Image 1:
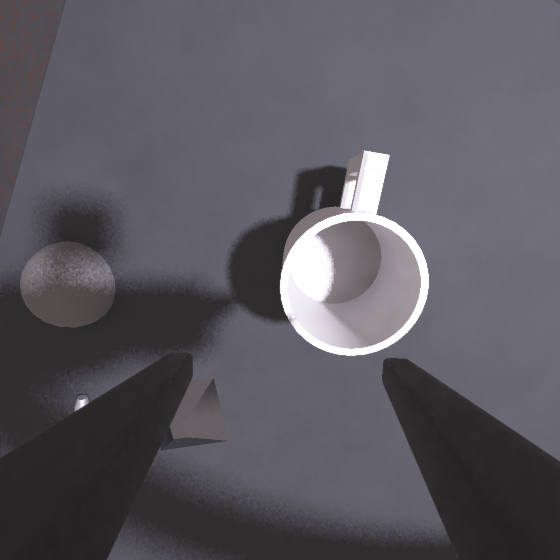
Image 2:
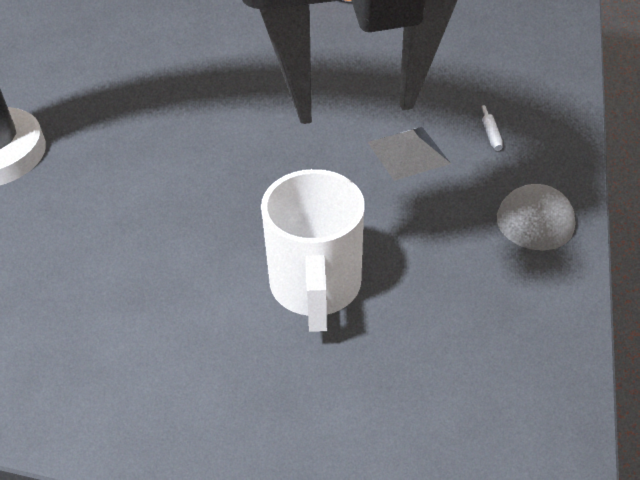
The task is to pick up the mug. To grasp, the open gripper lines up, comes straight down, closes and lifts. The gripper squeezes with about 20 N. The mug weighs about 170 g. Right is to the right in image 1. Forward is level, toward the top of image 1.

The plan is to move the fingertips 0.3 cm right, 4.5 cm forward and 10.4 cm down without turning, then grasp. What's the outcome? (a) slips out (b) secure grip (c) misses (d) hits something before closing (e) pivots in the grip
d

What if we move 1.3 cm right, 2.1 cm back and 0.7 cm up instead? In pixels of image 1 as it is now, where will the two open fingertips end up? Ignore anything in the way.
(234, 441) and (429, 447)

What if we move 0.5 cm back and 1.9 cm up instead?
(174, 418) and (400, 424)
